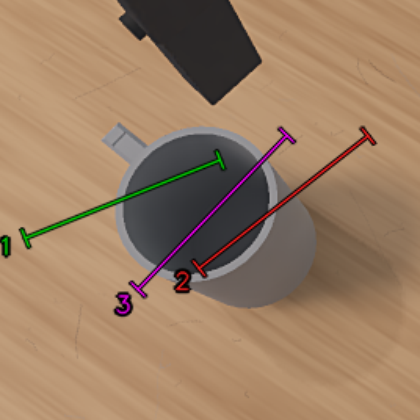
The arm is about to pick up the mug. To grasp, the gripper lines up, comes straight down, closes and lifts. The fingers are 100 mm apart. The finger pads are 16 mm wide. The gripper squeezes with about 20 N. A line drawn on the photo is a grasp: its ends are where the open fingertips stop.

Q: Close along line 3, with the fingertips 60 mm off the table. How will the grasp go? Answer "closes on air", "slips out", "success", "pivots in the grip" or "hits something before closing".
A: success
